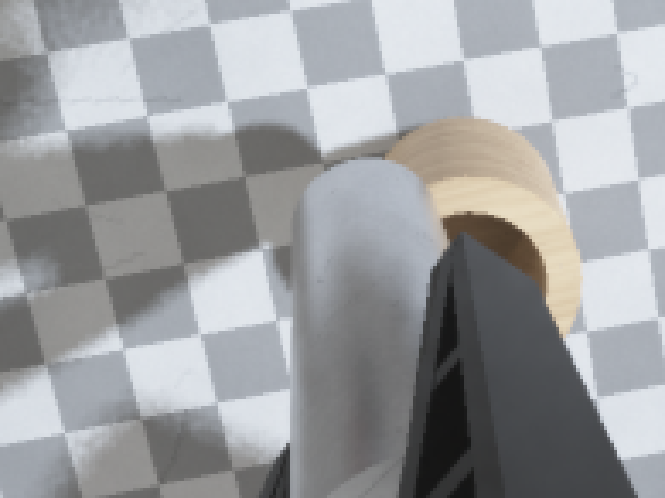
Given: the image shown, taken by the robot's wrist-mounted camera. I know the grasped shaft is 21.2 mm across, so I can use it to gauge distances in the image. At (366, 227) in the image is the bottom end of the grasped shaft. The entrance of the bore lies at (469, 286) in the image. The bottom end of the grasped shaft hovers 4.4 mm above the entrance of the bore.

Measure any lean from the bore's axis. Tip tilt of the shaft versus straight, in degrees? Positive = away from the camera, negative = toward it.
-3°
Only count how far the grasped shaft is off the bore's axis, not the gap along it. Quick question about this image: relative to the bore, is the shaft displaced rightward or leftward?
It's displaced leftward.
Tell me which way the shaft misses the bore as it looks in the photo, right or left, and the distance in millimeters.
Left, 15.6 millimeters
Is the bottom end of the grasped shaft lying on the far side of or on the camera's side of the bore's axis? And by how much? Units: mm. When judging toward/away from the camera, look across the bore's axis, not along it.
11.1 mm to the camera's side
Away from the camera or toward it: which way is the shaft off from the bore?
toward
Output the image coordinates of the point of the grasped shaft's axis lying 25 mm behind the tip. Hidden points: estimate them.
(380, 314)
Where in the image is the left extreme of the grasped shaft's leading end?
(291, 230)
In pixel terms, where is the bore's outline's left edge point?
(390, 286)
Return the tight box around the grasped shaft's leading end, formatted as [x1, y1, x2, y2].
[291, 158, 438, 293]
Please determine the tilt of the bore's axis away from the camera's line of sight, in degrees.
25
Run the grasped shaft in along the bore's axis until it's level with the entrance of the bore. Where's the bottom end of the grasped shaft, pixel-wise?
(368, 216)
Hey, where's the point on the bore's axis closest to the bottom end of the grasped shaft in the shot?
(470, 299)
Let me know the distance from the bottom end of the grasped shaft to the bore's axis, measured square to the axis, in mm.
19.1
